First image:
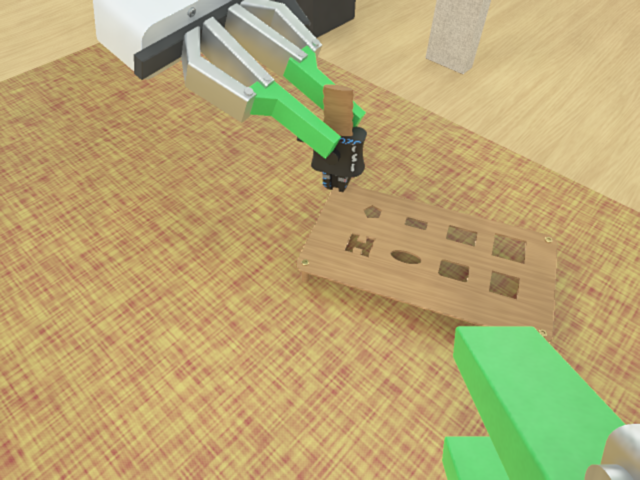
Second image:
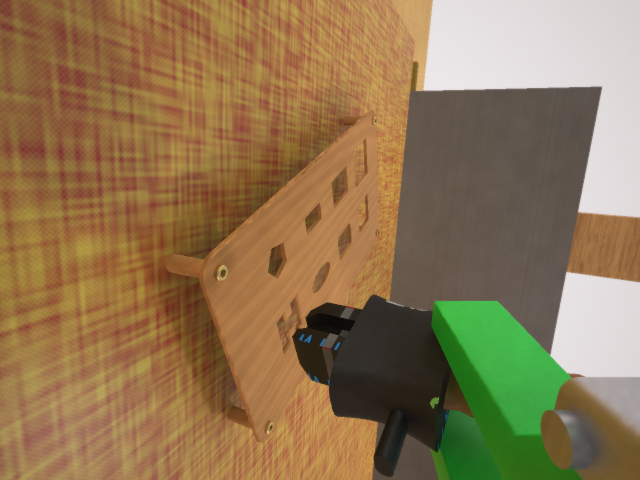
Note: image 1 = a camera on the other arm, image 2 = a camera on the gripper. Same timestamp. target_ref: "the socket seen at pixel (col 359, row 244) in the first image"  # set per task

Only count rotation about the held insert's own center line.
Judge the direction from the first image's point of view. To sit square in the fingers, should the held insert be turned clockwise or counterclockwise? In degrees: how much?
clockwise, 14°
